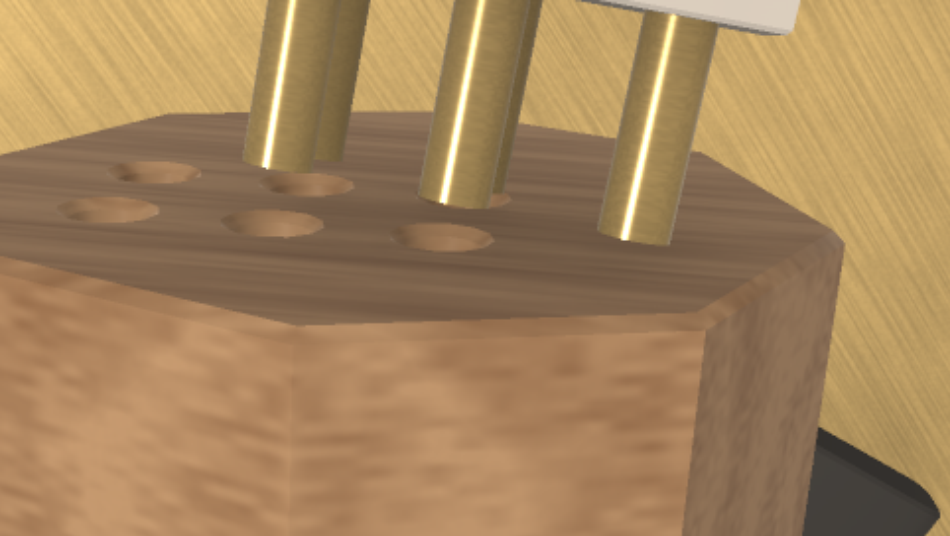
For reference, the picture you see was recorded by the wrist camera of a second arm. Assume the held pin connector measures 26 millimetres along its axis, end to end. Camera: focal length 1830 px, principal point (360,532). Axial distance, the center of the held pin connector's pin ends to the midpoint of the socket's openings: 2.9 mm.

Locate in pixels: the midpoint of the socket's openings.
(290,202)
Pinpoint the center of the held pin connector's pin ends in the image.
(462,194)
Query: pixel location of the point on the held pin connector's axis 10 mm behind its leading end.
(491,46)
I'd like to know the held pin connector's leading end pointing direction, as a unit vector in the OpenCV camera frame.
[-0.18, 0.94, 0.28]
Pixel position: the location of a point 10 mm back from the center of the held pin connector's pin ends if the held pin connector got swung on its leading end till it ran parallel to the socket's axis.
(471,46)
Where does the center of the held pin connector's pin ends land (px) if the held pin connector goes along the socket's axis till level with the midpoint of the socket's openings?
(460,235)
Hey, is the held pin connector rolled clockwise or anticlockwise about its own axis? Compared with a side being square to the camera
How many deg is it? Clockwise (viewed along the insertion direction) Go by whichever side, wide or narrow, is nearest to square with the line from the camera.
5° clockwise
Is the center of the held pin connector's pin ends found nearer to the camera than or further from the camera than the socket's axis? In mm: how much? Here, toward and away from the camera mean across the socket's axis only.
7.3 mm nearer
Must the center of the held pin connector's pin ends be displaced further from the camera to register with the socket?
Yes
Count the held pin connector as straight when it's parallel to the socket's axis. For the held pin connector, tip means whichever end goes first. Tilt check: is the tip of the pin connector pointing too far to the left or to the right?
left
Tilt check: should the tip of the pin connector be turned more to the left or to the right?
right
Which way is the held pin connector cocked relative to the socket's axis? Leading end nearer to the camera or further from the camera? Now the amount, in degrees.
8° nearer
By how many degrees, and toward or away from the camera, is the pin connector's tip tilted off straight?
8 degrees, toward the camera.
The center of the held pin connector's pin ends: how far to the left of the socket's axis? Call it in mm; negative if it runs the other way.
-12.2
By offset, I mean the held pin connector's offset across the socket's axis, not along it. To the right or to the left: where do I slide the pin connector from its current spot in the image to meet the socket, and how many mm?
To the left, 12.2 mm
